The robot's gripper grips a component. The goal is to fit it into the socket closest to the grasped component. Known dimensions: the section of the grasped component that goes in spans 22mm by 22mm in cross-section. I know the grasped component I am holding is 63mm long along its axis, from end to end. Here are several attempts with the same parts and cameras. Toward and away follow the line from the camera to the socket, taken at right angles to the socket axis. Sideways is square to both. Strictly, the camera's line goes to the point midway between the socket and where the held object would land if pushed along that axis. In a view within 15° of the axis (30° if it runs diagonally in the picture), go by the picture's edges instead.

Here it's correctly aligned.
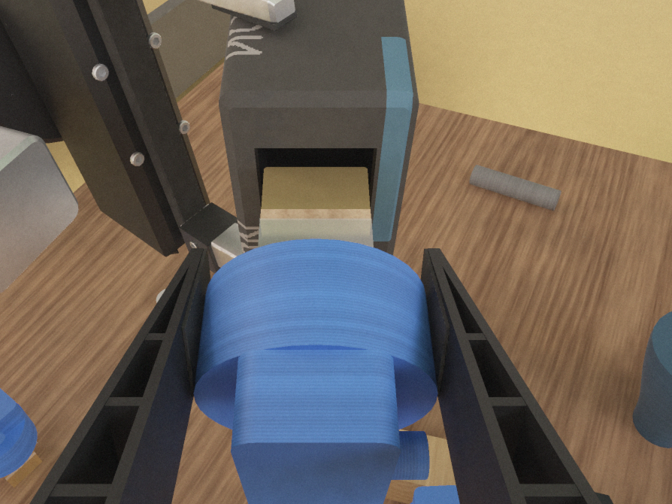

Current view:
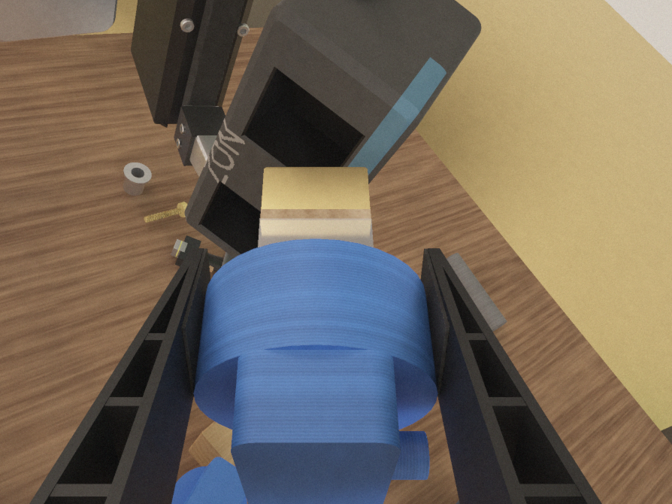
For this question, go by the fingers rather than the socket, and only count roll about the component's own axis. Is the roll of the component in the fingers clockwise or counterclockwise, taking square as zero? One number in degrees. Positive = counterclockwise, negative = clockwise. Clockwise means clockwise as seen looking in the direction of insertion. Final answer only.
0
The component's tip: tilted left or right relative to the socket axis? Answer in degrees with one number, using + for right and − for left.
-27

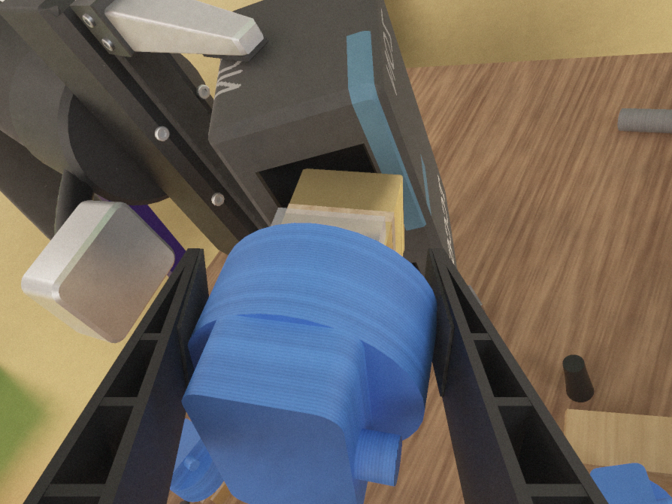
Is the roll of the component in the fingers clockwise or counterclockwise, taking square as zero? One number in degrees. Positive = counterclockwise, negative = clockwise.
7
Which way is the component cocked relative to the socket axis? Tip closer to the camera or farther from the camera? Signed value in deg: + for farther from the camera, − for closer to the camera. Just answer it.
6
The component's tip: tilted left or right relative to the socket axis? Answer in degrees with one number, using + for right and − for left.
13

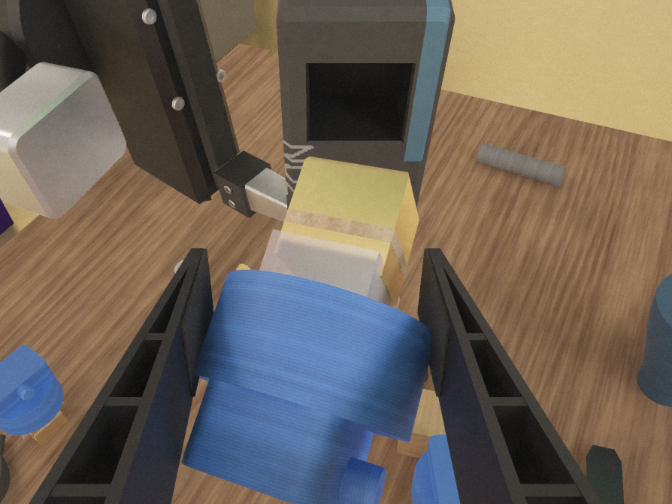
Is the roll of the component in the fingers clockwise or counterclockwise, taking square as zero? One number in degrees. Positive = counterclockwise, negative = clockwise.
15
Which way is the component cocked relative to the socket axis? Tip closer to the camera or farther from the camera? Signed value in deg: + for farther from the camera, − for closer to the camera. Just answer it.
-18
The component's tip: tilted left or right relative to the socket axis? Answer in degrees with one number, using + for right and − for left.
19
